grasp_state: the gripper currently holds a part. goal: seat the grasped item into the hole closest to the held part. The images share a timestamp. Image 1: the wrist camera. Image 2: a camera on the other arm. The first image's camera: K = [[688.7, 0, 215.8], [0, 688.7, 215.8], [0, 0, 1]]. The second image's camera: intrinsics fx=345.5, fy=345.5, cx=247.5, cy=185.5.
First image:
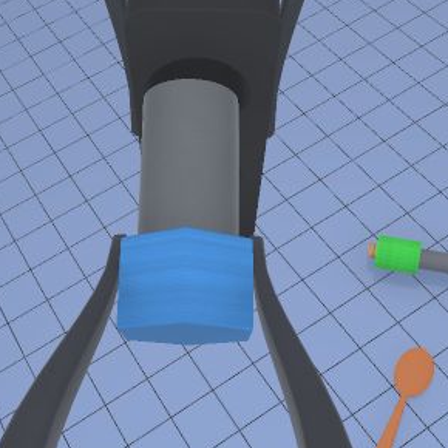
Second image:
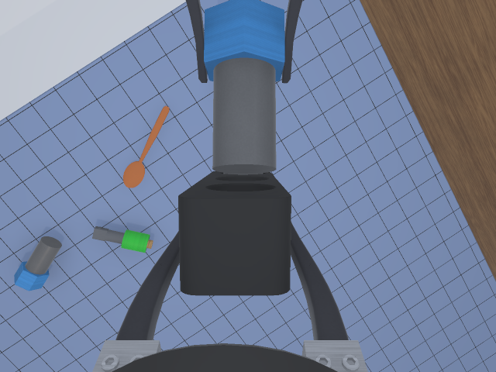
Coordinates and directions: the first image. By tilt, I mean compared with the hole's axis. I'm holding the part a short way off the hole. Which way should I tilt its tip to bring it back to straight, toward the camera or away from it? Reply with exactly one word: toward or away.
away
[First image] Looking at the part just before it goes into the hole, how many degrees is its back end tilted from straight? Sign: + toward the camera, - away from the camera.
-12°
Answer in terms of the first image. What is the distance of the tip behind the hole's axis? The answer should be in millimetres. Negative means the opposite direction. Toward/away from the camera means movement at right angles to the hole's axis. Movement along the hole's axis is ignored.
-6.4
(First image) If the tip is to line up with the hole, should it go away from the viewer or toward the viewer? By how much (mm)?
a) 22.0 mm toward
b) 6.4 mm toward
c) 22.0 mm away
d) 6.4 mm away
d
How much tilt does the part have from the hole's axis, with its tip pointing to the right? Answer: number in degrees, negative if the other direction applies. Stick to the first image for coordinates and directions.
0
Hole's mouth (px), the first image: (197,94)
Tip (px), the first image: (190,102)
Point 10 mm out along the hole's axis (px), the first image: (196,120)
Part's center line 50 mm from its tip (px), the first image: (187,264)
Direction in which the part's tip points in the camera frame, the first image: [0.01, -0.95, 0.32]
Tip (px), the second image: (244,169)
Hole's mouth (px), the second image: (240,186)
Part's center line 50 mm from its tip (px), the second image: (244,62)
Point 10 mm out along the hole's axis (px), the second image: (240,165)
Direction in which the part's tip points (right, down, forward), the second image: [0.00, 0.99, -0.10]
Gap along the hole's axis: 8.6 mm
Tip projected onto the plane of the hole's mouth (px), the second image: (244,188)
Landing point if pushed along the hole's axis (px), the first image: (191,80)
